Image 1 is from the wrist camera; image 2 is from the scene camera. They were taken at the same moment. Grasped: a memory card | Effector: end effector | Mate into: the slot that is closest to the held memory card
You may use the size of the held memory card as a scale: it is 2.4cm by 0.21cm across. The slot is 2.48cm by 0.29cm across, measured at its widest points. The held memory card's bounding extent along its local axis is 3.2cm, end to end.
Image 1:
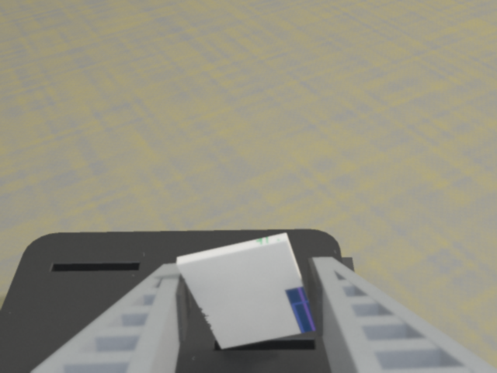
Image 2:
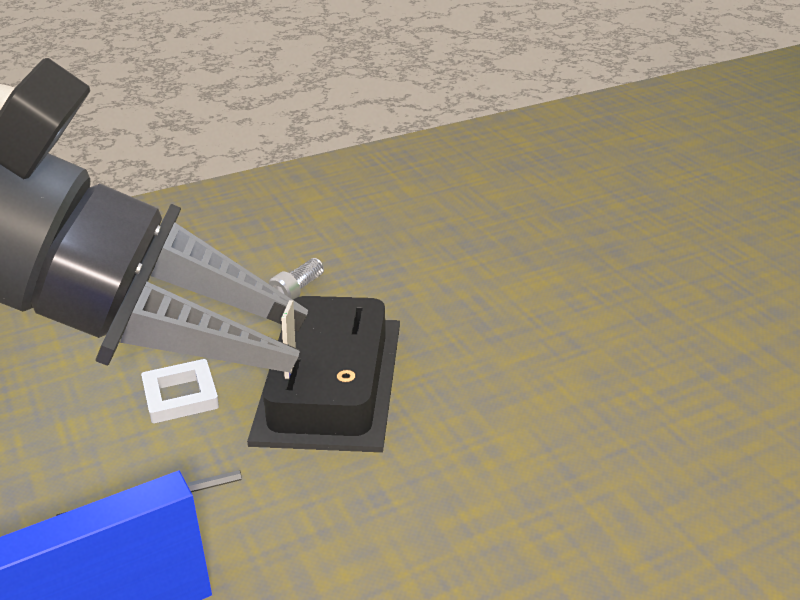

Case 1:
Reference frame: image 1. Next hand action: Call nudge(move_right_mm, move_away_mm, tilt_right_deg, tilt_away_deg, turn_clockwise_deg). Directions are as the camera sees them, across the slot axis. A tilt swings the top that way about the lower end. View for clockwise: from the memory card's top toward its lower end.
nudge(-1.2, 0.9, 14, 1, 2)
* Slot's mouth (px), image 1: (264, 344)
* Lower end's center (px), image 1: (269, 336)
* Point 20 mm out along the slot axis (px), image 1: (263, 291)
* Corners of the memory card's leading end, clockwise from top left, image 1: (221, 341), (317, 323), (318, 330), (221, 349)
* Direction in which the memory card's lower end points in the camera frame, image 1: [0.28, 0.73, 0.62]
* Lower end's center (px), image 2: (290, 368)
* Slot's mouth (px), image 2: (293, 374)
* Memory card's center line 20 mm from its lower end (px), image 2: (288, 331)
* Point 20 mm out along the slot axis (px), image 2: (290, 342)
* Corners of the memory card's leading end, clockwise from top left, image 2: (292, 358), (296, 358), (289, 378), (284, 378)
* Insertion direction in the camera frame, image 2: [0.02, 0.82, 0.56]
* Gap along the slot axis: 4 mm
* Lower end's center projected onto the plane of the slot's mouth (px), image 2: (291, 375)
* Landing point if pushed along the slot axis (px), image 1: (269, 347)
